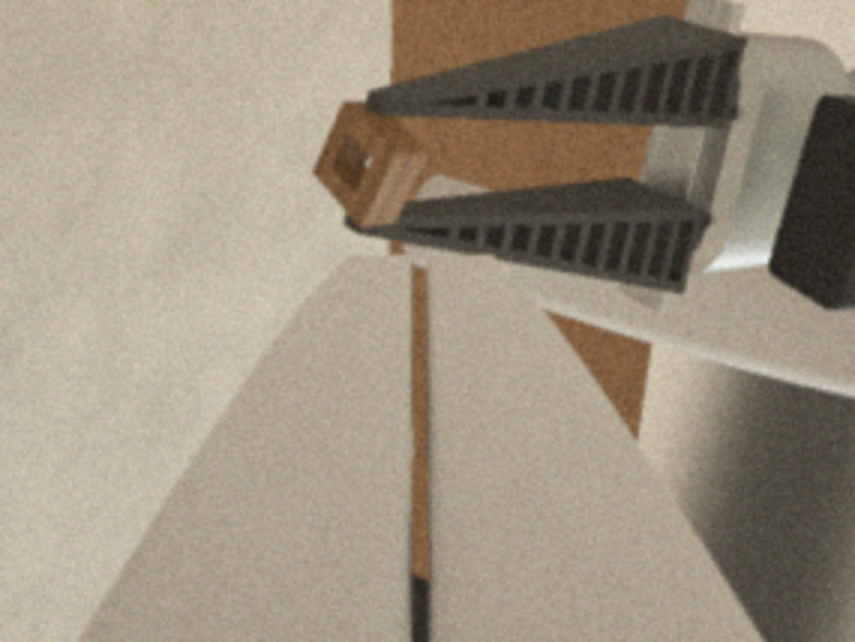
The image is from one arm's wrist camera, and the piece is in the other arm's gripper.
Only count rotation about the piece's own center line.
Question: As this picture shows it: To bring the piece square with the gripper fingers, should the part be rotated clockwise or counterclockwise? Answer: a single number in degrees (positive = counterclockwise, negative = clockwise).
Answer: 18.6
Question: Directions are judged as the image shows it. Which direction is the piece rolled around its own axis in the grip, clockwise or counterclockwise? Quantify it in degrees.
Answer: 18.6 degrees clockwise
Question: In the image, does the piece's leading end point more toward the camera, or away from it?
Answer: Toward
